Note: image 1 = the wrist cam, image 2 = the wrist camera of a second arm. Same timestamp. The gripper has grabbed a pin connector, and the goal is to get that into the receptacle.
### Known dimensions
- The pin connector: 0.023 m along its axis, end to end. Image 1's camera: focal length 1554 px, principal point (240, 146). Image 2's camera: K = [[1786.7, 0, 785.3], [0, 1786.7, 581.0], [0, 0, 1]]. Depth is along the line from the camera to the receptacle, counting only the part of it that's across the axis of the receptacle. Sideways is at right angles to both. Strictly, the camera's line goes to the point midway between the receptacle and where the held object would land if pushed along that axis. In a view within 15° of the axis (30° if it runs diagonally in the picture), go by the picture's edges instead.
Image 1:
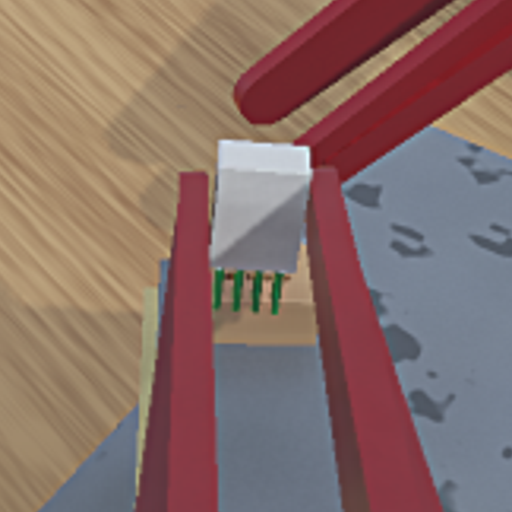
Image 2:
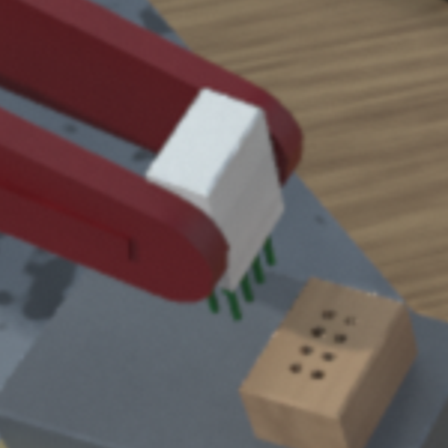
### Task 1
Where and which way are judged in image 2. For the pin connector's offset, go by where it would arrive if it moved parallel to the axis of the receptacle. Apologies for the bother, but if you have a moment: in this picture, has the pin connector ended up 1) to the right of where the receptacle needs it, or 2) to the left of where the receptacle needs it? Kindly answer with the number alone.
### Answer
2
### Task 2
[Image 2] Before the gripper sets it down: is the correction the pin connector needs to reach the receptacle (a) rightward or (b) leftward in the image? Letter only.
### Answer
a
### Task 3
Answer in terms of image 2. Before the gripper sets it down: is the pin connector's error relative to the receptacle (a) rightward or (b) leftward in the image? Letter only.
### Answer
b
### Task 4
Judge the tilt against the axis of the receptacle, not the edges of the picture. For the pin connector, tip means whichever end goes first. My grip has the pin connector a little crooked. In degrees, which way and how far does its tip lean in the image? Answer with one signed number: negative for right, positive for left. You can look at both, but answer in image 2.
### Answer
3°
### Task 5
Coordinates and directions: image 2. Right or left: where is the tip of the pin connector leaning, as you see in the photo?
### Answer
left
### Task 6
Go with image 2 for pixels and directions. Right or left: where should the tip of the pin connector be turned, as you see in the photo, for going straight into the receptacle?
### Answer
right
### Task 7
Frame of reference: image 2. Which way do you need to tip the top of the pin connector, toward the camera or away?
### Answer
away
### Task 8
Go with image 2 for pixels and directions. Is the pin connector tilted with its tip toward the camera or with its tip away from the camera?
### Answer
It's tilted 7° with its tip away from the camera.
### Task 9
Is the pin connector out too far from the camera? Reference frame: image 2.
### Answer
Yes
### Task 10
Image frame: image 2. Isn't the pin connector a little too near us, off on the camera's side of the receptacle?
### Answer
No
